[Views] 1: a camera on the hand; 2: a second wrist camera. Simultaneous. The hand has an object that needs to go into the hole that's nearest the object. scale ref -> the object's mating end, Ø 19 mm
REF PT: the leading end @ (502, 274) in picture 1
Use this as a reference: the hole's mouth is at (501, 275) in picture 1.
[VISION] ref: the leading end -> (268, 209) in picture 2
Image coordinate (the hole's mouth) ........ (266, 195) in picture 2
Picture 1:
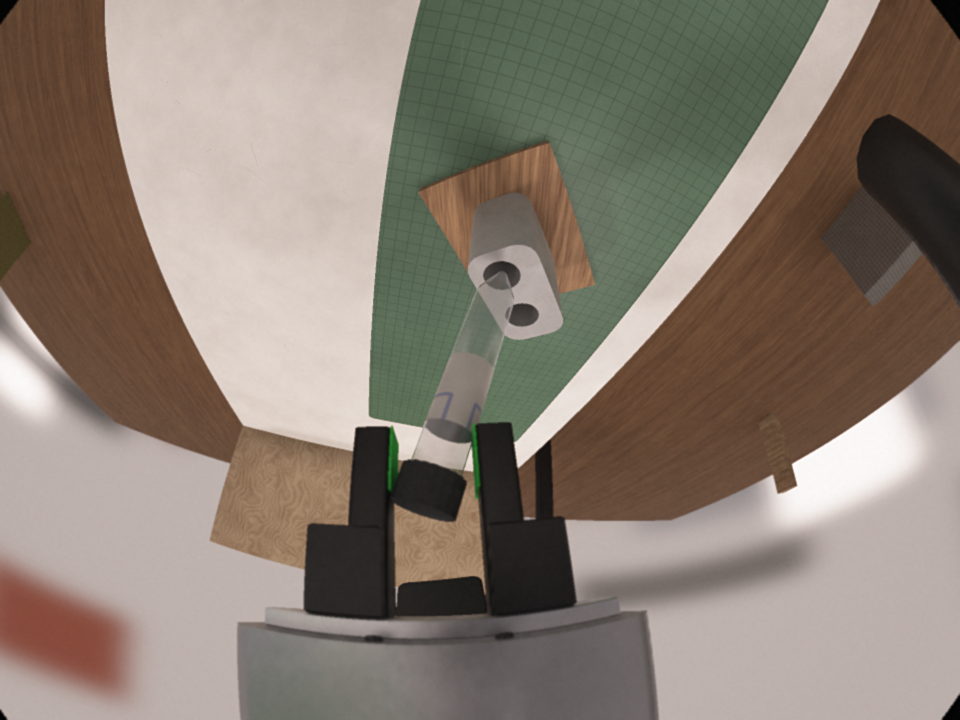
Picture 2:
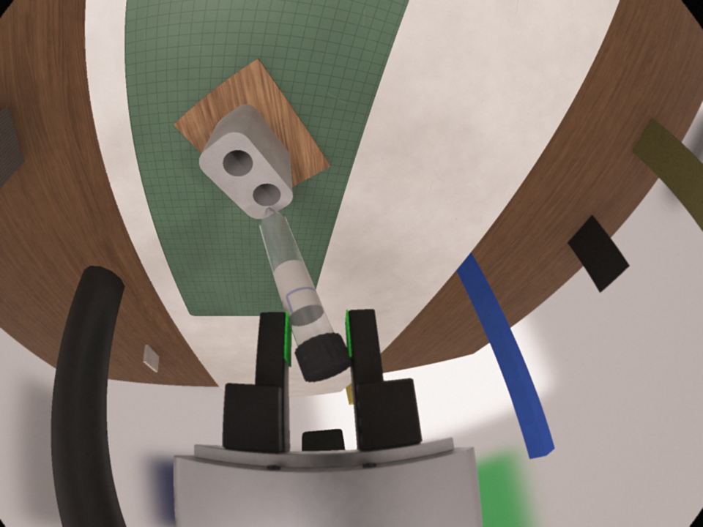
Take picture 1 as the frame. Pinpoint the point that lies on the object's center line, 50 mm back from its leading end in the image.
(477, 348)

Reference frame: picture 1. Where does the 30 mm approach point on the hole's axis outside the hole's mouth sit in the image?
(501, 315)

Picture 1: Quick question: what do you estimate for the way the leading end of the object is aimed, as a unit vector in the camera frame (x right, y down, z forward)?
[0.26, -0.79, 0.56]

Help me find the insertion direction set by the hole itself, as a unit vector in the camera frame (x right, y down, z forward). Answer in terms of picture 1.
[0.05, -0.81, 0.59]

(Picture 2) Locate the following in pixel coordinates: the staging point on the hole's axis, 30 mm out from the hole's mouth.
(265, 222)

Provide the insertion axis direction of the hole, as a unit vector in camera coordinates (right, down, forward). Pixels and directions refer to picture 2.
[-0.19, -0.79, 0.59]

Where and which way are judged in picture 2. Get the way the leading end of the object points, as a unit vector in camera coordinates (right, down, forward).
[-0.40, -0.73, 0.56]

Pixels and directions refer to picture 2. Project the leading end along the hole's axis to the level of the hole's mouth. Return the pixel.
(268, 202)

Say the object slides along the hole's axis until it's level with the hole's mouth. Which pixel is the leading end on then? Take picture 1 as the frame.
(502, 265)

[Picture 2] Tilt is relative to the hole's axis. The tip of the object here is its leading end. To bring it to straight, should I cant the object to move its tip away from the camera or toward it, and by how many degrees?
Tip toward the camera, 3.5°

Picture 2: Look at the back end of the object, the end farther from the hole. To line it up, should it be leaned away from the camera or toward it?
Away

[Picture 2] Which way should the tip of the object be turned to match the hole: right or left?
Right

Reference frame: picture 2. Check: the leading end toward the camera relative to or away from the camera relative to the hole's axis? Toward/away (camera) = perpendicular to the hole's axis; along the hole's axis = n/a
Away

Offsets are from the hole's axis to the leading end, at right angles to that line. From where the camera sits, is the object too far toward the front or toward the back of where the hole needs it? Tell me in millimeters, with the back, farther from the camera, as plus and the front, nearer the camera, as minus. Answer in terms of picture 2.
+7 mm
